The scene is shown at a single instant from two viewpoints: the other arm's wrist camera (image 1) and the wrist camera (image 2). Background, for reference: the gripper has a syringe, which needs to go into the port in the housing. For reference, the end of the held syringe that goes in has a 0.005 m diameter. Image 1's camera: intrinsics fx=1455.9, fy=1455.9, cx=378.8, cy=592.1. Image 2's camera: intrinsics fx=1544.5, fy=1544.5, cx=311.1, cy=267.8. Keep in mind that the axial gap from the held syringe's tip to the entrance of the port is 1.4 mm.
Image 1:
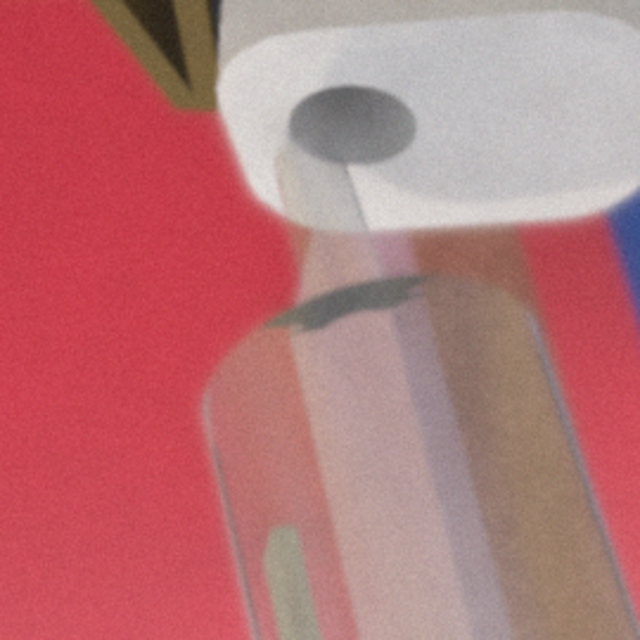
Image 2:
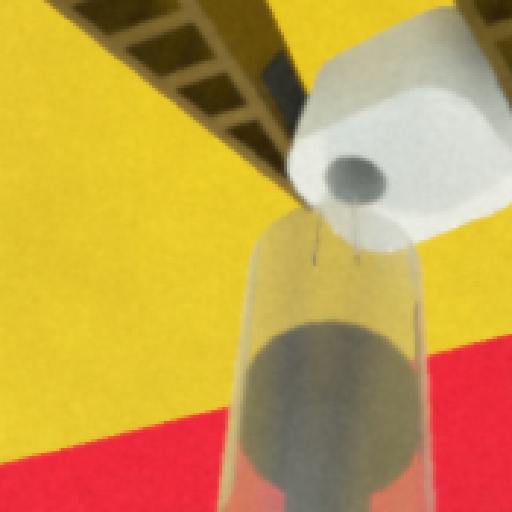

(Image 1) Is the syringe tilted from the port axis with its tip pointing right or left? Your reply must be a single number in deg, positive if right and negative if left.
-14.5
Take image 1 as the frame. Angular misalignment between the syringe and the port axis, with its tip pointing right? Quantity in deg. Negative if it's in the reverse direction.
-14.5
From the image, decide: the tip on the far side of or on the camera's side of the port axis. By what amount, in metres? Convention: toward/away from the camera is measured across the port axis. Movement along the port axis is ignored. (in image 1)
0.001 m to the far side
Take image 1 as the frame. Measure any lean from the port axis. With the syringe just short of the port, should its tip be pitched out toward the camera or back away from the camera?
Out toward the camera
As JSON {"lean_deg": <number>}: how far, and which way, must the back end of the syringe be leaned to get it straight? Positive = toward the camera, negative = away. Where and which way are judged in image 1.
{"lean_deg": -6.9}
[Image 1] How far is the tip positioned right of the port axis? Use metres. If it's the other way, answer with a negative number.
-0.003
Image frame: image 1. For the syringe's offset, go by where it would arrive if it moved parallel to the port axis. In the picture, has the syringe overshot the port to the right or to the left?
It has overshot to the left.
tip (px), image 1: [307, 159]
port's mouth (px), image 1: [352, 127]
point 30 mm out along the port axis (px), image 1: [338, 625]
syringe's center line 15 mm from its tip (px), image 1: [368, 372]
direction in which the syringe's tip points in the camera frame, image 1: [-0.24, -0.88, 0.40]
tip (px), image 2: [337, 201]
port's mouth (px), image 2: [355, 180]
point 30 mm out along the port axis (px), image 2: [298, 376]
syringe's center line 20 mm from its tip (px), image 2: [334, 299]
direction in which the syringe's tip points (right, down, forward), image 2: [0.03, -0.54, 0.84]
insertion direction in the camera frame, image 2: [0.21, -0.69, 0.69]
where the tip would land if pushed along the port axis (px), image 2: [340, 193]
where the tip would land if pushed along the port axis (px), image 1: [308, 138]
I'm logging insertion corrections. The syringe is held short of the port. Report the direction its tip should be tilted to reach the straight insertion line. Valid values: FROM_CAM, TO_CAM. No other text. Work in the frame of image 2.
TO_CAM
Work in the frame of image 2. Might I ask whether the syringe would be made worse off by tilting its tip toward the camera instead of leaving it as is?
No
